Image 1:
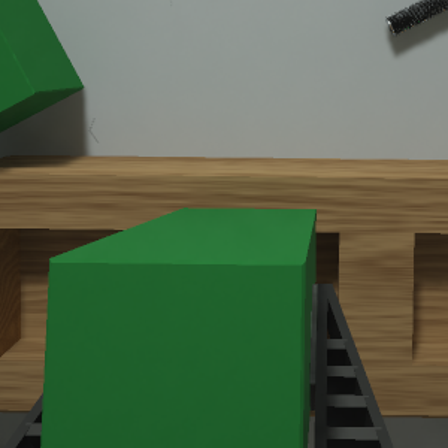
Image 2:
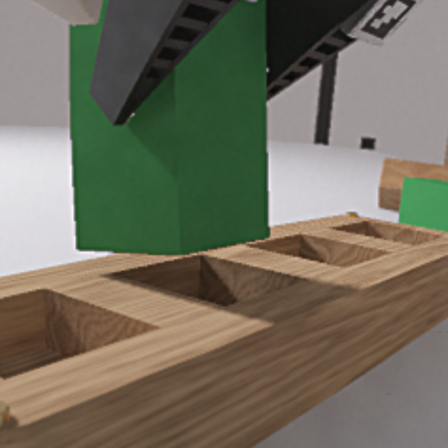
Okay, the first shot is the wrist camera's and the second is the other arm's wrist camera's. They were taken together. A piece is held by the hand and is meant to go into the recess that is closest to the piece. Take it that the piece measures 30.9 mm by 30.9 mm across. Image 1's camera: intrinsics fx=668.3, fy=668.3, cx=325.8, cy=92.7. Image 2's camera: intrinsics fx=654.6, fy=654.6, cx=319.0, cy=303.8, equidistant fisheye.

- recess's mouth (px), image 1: (271, 297)
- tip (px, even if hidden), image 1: (248, 276)
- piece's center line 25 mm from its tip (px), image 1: (233, 299)
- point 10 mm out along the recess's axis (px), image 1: (267, 313)
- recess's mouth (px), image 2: (211, 276)
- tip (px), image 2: (173, 244)
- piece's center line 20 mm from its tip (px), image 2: (170, 154)
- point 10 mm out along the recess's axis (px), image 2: (214, 232)
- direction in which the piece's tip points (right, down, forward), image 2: [0.02, 0.98, 0.21]
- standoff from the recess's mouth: 6.5 mm
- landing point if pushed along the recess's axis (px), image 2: (172, 273)
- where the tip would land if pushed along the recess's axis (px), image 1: (251, 267)
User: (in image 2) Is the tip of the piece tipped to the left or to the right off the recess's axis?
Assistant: right
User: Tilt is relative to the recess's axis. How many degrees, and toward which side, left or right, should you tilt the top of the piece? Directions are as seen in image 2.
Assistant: 6 degrees, right
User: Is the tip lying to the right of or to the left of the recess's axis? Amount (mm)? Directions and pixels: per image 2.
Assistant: 8.8 mm left
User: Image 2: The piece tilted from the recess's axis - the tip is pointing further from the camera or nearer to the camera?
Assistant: nearer
